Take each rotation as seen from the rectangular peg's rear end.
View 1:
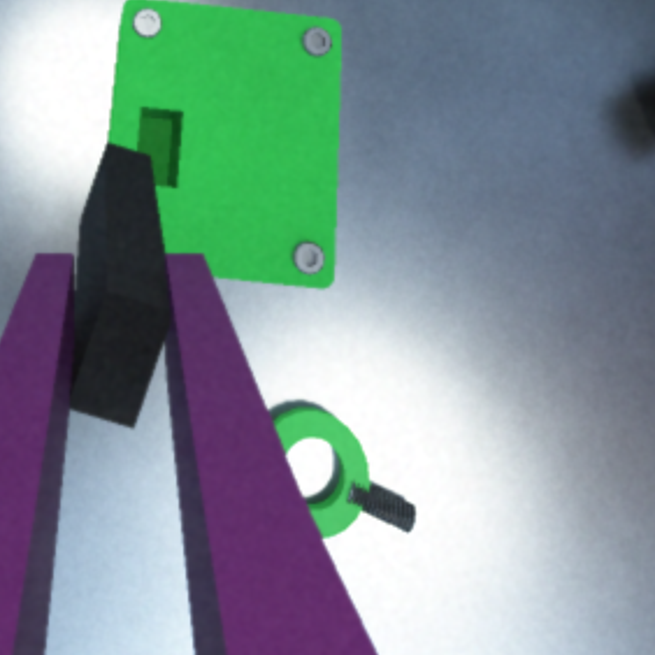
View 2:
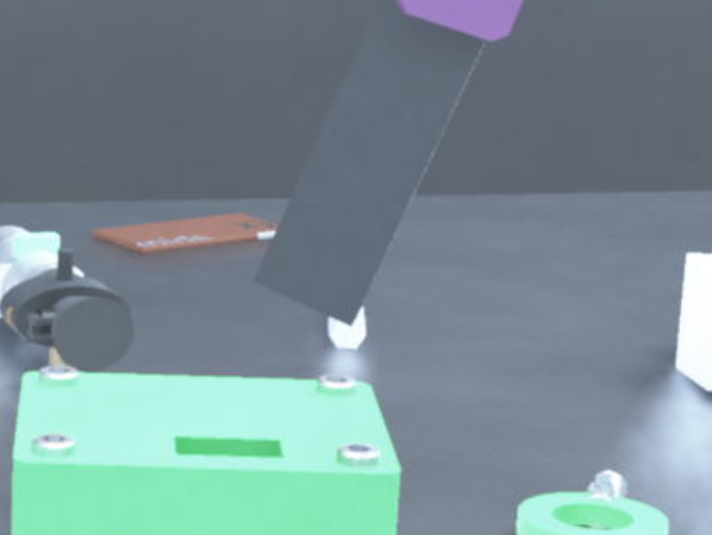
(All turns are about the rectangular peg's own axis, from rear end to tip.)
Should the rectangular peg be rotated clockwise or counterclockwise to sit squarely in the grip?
Counterclockwise
